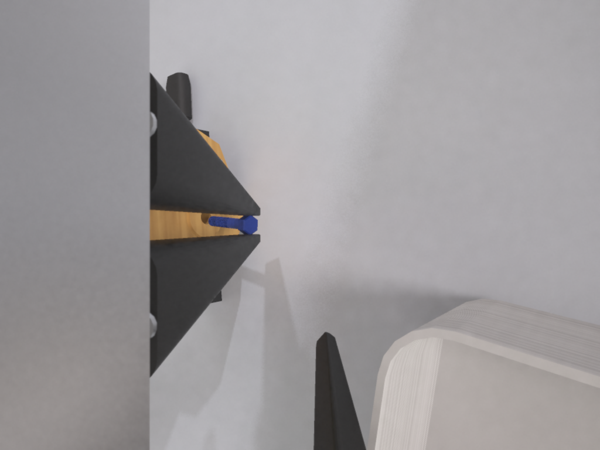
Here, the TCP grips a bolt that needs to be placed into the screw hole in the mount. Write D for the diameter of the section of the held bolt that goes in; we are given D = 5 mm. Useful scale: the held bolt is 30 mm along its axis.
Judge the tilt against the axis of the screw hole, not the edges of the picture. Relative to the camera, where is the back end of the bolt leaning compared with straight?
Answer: Toward the camera

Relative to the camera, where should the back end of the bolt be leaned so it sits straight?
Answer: Away from the camera

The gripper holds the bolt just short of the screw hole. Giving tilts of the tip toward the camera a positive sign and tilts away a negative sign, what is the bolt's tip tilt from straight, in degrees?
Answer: -8.8°

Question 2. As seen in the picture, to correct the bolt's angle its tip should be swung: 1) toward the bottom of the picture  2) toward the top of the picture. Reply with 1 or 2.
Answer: 1

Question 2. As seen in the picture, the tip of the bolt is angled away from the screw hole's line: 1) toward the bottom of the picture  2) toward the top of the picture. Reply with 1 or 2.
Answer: 2

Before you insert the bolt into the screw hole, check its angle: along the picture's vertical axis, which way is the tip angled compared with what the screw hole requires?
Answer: Up

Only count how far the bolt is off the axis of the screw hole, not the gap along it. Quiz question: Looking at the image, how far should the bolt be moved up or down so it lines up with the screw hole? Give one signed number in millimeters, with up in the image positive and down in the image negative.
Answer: +2.1 mm
